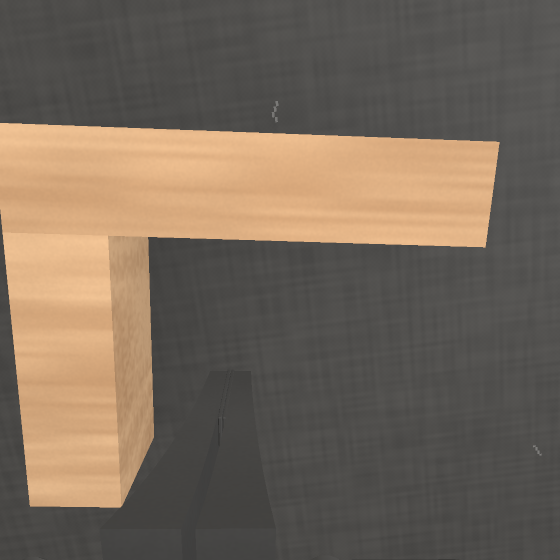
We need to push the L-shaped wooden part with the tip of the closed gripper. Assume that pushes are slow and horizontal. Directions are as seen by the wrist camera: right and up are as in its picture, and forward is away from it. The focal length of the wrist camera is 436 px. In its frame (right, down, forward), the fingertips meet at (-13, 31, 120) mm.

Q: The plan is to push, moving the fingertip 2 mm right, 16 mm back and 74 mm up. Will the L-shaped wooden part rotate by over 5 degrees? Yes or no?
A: Yes

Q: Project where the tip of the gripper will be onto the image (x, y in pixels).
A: (231, 102)

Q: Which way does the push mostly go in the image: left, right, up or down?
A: up

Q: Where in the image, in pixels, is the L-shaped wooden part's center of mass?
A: (186, 255)

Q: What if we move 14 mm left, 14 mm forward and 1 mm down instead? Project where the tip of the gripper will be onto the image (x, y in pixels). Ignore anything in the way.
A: (189, 383)
